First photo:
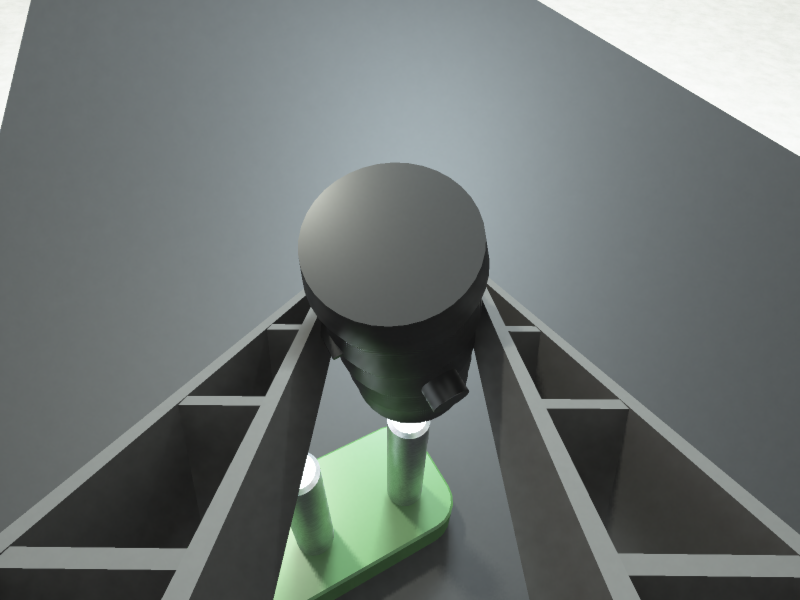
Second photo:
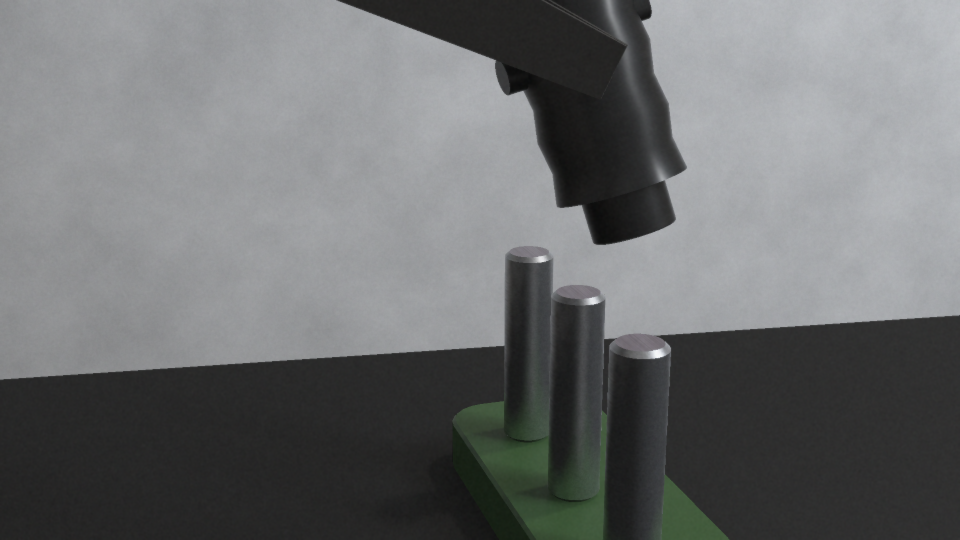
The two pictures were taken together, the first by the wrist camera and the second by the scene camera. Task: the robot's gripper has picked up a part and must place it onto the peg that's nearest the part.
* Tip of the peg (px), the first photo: (408, 417)
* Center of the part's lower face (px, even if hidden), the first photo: (412, 376)
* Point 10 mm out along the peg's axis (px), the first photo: (410, 399)
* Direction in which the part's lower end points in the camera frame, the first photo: [0.06, 0.40, 0.91]
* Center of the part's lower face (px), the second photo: (634, 231)
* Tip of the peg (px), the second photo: (640, 342)
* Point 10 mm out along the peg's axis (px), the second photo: (642, 298)
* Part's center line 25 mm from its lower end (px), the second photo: (600, 117)
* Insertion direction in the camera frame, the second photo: [0.00, 0.95, 0.30]
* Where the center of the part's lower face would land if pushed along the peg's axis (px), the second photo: (630, 342)
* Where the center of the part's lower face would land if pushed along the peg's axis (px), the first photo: (409, 423)
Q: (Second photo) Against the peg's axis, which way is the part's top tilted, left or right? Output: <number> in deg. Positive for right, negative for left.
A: -18
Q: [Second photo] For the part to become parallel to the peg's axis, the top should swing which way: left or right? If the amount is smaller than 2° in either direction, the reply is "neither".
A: Right
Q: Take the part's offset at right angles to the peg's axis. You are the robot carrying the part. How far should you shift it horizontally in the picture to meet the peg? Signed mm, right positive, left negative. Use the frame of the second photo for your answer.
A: +2.1 mm
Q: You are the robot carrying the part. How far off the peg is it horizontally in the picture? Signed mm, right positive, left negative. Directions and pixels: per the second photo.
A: -2.1 mm
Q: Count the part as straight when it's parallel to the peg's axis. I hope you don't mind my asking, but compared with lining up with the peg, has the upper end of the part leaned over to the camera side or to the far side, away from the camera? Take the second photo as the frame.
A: Far side
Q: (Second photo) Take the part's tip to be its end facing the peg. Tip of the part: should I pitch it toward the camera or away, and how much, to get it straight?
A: Away, 6°
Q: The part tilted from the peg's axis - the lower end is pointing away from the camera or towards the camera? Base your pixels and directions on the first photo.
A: Away
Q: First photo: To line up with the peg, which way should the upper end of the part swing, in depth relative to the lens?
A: Away from the lens
